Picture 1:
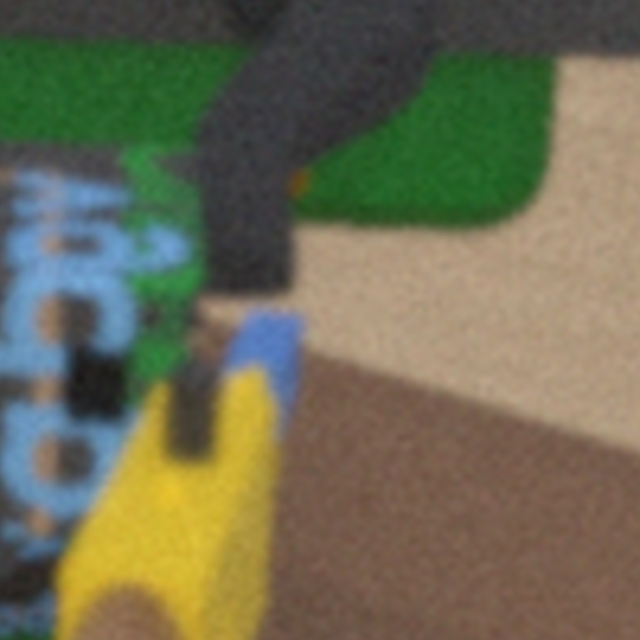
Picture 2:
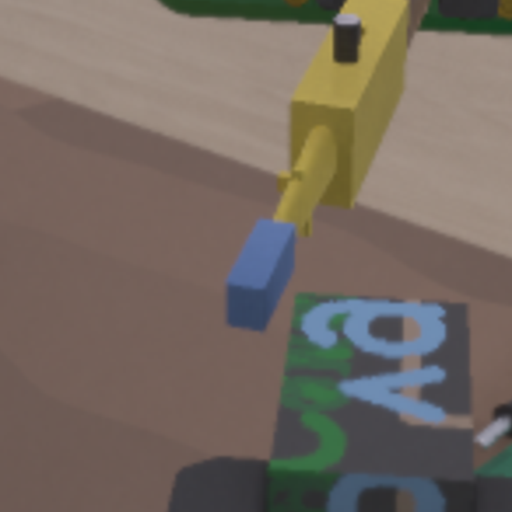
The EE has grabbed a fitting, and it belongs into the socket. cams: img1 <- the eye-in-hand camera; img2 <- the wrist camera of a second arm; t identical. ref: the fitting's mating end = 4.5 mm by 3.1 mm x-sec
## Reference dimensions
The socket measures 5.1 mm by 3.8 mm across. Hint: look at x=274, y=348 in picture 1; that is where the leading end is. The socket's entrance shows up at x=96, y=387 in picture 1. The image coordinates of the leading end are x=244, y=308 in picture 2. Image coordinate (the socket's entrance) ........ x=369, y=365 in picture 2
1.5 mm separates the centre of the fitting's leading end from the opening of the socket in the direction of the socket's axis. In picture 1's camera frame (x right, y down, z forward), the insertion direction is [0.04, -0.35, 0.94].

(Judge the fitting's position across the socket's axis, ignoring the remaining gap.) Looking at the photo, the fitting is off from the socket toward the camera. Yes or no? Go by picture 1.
Yes
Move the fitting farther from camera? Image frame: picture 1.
Yes
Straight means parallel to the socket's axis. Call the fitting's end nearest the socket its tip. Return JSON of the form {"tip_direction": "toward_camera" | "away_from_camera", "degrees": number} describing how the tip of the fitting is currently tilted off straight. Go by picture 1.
{"tip_direction": "away_from_camera", "degrees": 7}
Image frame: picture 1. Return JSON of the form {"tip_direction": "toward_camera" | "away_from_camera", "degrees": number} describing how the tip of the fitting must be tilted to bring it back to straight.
{"tip_direction": "toward_camera", "degrees": 7}
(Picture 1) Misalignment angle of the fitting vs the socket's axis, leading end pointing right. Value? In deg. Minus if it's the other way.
10
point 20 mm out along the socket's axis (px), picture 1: x=94, y=556
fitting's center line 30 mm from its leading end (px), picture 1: x=188, y=550
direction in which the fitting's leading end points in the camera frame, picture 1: [0.23, -0.24, 0.94]
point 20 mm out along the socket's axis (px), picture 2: x=377, y=237
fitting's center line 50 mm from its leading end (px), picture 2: x=387, y=23
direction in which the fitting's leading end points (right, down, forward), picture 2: [-0.23, 0.49, -0.84]
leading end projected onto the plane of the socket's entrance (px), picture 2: x=242, y=318
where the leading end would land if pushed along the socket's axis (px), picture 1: x=273, y=336
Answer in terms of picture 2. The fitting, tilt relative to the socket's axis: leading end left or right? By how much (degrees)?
left, 11°
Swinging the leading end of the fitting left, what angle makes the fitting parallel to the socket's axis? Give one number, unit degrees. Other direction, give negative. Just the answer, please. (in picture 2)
-11
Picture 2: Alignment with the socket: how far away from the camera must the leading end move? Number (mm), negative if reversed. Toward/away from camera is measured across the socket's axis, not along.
2.9
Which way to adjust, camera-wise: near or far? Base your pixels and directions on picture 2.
Far.
